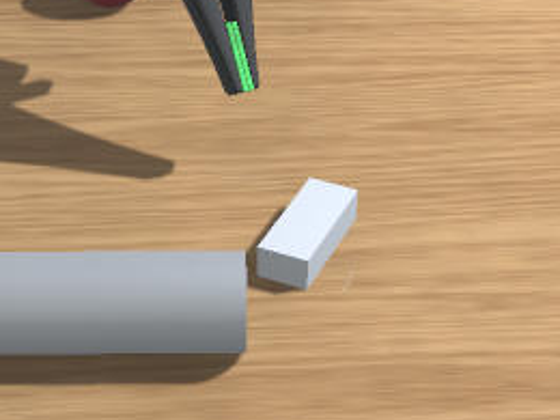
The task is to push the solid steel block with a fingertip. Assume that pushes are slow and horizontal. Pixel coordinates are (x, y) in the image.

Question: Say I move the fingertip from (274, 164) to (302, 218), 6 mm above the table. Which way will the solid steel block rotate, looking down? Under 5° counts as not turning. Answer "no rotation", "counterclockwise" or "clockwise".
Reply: clockwise
